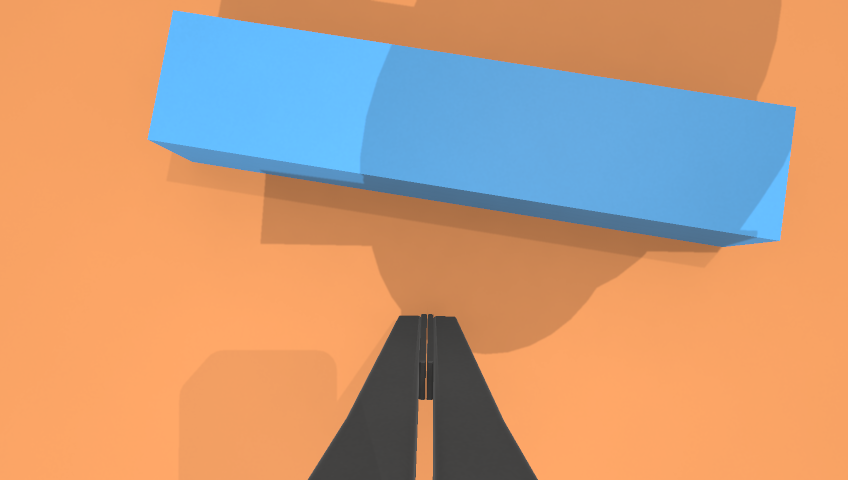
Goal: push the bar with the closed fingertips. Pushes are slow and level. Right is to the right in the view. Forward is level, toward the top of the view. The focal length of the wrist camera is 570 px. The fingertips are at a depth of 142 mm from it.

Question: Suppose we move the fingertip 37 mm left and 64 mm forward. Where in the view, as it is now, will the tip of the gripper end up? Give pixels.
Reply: (284, 81)

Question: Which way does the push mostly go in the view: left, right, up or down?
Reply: up

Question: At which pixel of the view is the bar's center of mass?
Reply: (467, 137)

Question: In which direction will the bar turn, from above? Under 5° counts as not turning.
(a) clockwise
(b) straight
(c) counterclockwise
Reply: a

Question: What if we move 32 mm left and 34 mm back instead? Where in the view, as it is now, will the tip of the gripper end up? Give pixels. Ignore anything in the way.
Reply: (297, 471)
